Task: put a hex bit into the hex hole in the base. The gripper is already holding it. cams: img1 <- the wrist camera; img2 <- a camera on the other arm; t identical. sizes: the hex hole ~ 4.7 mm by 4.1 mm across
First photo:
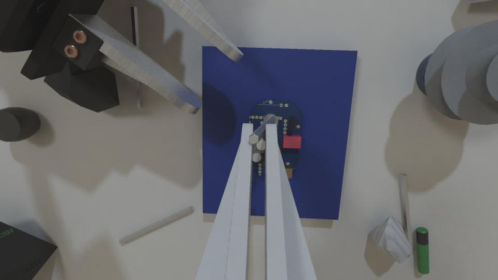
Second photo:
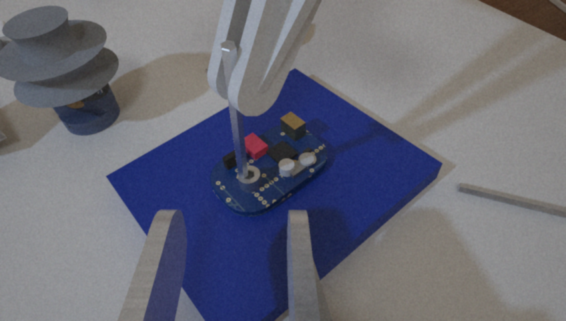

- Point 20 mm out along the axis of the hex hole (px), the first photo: [271, 127]
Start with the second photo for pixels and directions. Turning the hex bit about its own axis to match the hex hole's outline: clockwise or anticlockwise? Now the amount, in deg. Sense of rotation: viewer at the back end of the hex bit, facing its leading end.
Can't tell exactly from this view: somewhere between 9° clockwise and 19° anticlockwise. I'd look again from closer, or from another side.
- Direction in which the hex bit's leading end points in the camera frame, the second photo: [-0.02, 0.53, 0.85]
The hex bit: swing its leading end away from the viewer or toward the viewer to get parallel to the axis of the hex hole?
Toward
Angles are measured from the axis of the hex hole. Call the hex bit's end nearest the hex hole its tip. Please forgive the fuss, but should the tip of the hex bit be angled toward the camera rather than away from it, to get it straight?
Yes
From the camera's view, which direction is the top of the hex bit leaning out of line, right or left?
Right
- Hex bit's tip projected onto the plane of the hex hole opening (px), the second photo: [243, 175]
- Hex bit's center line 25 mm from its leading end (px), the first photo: [267, 124]
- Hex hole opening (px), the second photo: [248, 174]
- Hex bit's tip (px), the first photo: [272, 119]
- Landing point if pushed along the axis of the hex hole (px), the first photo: [272, 118]
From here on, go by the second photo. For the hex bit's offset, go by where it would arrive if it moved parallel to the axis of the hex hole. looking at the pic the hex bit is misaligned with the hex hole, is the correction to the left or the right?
to the right
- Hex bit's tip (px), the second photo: [243, 174]
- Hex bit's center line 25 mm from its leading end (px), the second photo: [238, 137]
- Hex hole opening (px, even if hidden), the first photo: [270, 121]
